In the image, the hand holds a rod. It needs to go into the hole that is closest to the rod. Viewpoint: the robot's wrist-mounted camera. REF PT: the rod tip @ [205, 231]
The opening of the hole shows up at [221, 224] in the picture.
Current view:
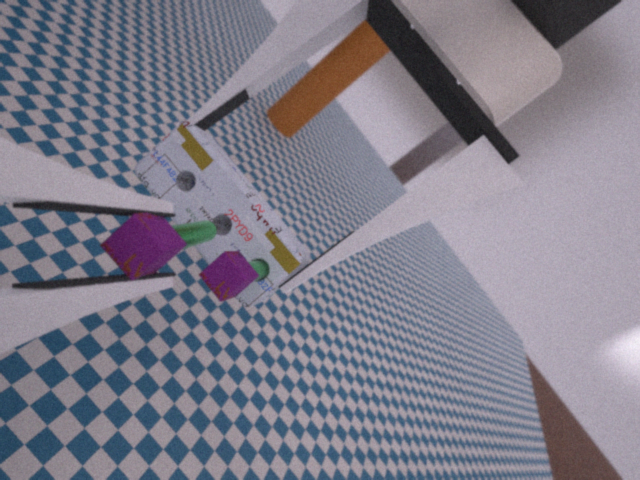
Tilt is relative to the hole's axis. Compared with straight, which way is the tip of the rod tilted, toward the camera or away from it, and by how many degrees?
Away from the camera, 5°
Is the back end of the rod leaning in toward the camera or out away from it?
toward
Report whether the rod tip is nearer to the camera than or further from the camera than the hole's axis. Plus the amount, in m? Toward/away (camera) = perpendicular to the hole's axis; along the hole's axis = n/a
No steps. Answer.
Nearer, 0.005 m
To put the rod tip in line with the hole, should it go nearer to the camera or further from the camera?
Further
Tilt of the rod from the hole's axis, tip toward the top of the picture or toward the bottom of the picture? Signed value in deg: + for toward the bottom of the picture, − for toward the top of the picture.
-5
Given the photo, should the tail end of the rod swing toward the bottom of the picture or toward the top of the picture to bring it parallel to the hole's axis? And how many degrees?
Up, 5 deg
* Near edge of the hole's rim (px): [231, 225]
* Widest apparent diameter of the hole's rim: 21 px
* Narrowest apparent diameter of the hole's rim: 20 px
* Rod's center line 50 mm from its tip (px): [147, 244]
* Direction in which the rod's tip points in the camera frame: [0.06, -0.08, 1.00]
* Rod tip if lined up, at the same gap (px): [194, 221]
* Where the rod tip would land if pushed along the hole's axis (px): [231, 232]
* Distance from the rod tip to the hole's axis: 0.006 m
